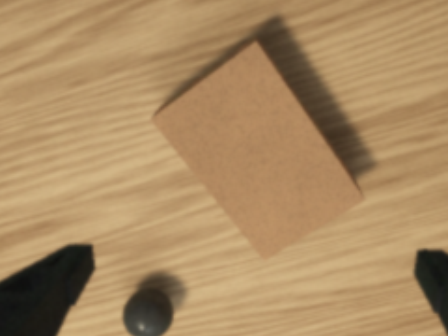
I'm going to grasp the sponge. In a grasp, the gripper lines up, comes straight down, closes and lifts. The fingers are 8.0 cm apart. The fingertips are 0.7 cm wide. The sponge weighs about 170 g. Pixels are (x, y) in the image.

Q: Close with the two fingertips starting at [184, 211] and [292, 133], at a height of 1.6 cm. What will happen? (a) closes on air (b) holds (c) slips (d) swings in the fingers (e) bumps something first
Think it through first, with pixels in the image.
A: Way in: a finger hits the sponge at [291, 133].
Answer: e
